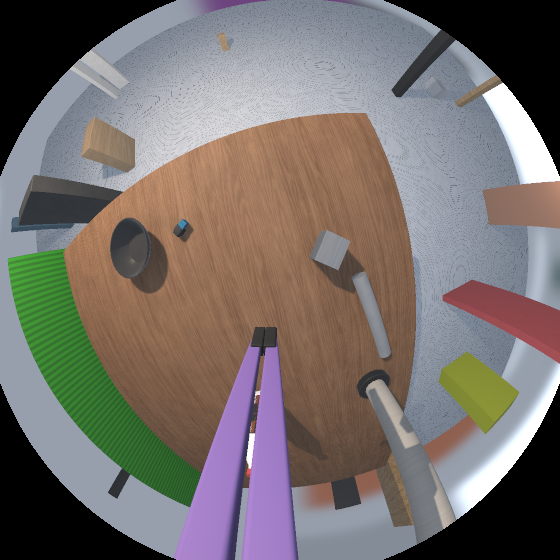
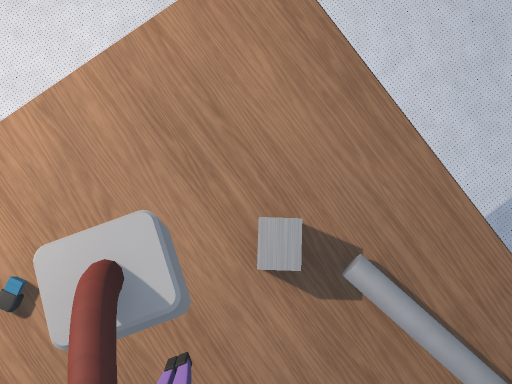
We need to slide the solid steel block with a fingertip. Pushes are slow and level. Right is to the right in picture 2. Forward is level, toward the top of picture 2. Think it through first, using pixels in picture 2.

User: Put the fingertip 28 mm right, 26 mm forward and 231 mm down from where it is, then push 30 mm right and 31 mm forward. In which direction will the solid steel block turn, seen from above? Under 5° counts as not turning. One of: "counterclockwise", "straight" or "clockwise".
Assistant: Center of mass: (278, 243)
Path: (239, 284) to (268, 254)
Looking along the push, its line passes 1 mm right of the center of mass.
That leaves almost no lever to turn it.
Answer: straight
